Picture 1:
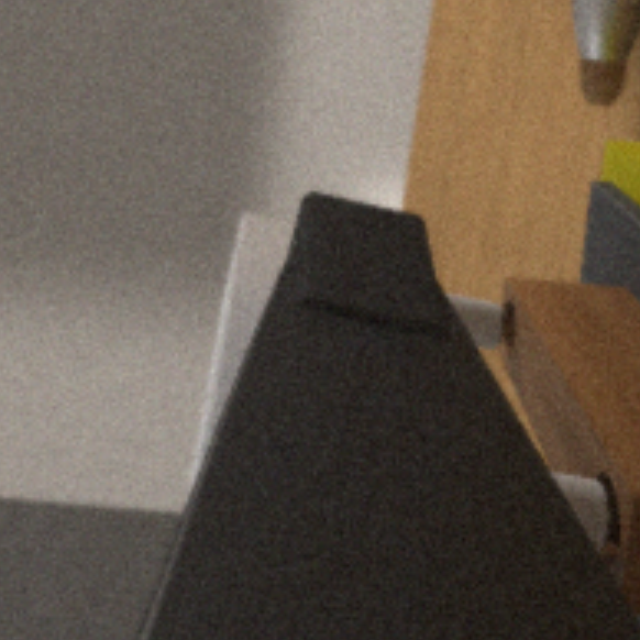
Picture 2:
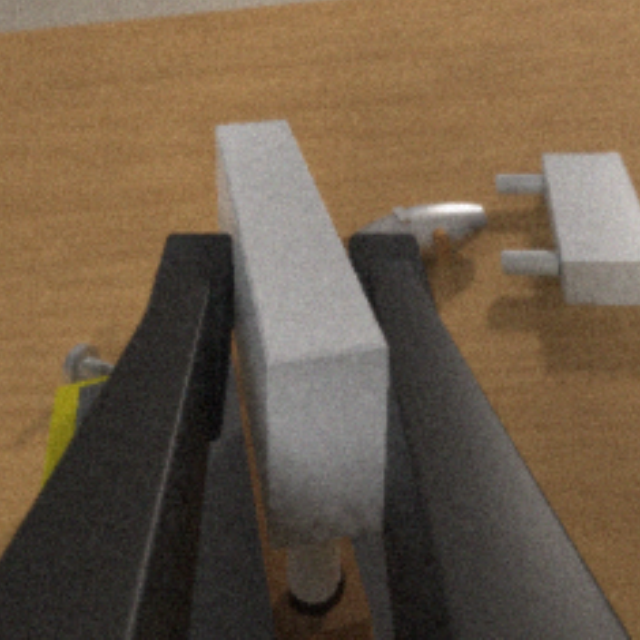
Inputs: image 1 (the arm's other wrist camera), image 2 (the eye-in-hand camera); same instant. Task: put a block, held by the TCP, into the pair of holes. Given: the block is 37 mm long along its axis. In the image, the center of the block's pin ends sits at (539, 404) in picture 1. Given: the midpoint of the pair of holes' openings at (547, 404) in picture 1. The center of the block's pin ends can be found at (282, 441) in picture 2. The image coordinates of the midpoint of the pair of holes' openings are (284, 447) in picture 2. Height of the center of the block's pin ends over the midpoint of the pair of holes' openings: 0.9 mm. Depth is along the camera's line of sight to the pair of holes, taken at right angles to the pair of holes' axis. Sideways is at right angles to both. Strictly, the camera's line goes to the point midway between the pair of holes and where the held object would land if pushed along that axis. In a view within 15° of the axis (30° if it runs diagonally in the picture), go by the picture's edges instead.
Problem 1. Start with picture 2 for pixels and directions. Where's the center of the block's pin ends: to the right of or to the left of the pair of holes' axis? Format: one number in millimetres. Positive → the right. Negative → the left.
-0.1
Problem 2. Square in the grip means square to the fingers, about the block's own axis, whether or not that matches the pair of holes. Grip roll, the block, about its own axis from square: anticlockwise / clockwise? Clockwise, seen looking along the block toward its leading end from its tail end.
Anticlockwise
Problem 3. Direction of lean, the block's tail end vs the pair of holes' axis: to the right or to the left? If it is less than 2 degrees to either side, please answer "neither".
Right
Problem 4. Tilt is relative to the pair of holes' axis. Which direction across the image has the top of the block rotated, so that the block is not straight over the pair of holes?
Right
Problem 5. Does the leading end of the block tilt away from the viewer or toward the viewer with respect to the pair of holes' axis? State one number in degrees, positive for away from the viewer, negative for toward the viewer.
+1.0
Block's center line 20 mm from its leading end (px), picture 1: (367, 369)
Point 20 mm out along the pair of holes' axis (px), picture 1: (371, 388)
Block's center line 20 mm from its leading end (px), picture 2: (280, 319)
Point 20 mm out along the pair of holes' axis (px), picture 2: (264, 326)
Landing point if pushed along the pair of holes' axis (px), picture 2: (283, 446)
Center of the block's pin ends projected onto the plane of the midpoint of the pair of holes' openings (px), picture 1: (547, 405)
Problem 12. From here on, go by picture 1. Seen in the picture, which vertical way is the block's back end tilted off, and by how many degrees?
Up, 5.7°
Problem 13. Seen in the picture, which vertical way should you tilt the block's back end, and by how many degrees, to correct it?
Down, 5.7°
